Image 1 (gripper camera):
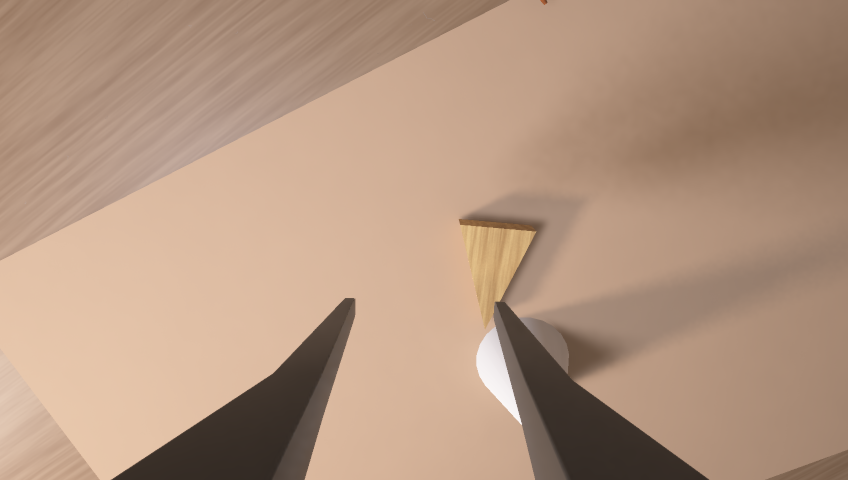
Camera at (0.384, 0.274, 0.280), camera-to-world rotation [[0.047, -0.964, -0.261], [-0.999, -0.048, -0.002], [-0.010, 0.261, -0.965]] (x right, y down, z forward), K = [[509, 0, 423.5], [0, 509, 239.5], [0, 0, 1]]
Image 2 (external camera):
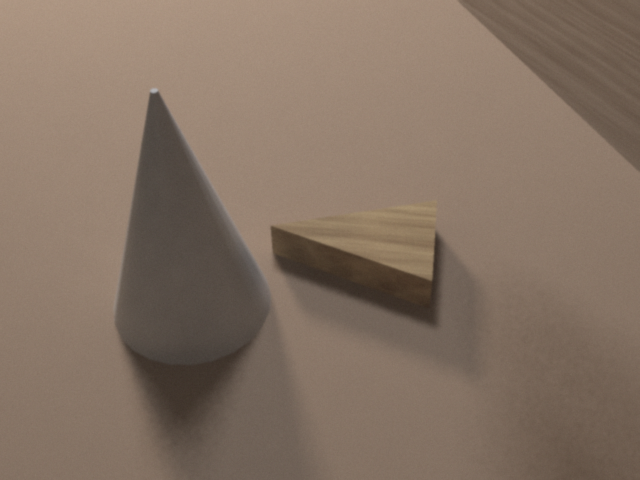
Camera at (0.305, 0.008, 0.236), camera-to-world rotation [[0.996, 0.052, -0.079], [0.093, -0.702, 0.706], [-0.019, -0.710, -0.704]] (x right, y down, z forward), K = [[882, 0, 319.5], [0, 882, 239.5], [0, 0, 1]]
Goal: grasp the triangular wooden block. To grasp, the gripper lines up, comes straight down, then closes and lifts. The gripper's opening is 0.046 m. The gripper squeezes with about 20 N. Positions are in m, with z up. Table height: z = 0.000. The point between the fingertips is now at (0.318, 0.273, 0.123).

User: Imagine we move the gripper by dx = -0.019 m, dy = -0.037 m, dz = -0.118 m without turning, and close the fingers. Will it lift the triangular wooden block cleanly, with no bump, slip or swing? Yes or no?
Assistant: Yes

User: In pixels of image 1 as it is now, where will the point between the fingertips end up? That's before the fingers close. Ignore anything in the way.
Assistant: (489, 261)

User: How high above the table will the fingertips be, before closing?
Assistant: 0.005 m
